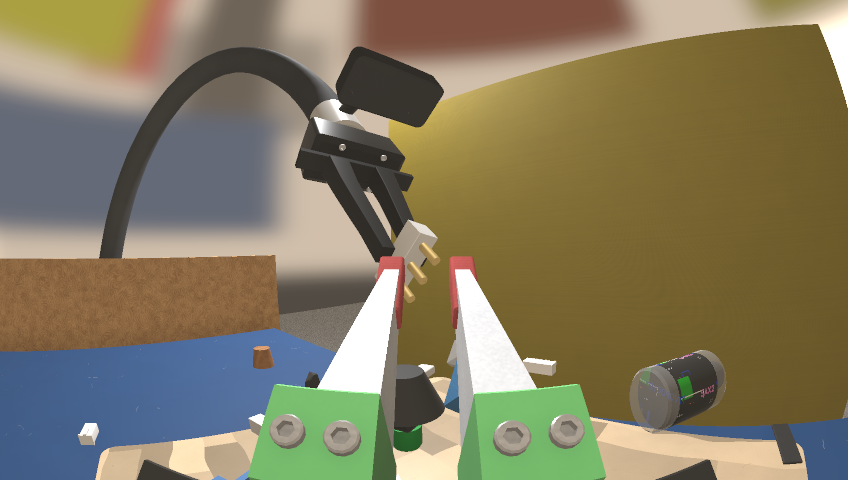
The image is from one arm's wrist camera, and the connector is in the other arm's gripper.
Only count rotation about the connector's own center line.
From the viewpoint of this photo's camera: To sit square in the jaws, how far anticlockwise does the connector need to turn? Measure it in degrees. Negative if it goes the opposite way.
9
